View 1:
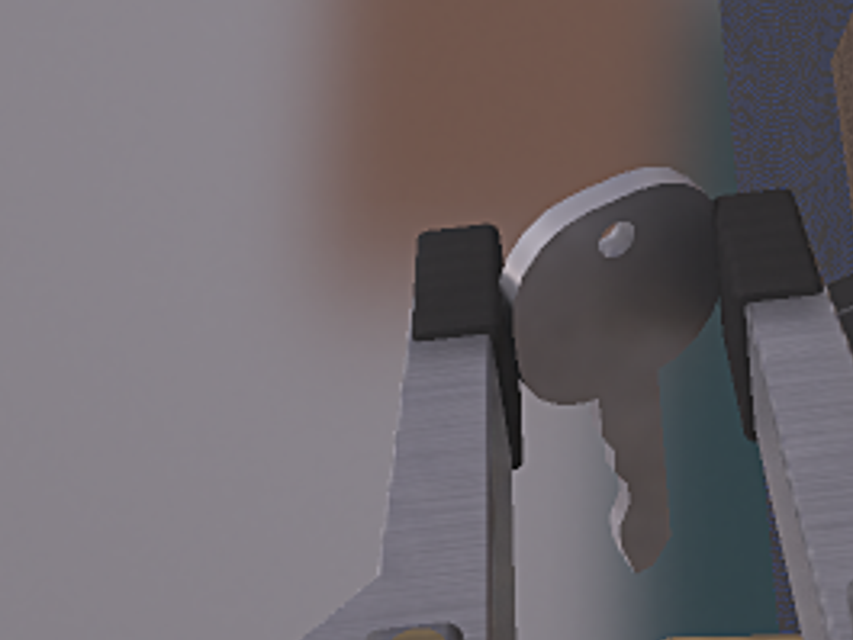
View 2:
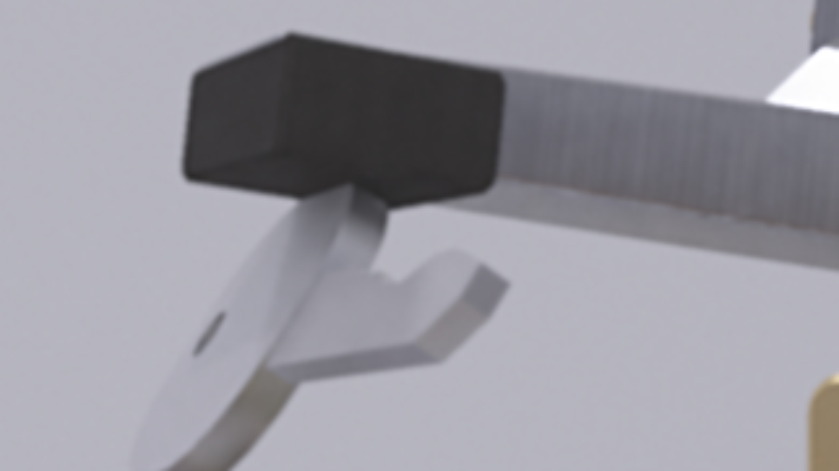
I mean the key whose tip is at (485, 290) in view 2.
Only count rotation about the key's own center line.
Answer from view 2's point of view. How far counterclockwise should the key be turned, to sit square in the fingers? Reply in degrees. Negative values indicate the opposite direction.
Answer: +27
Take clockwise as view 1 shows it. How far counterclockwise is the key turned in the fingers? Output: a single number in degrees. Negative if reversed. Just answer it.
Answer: +27
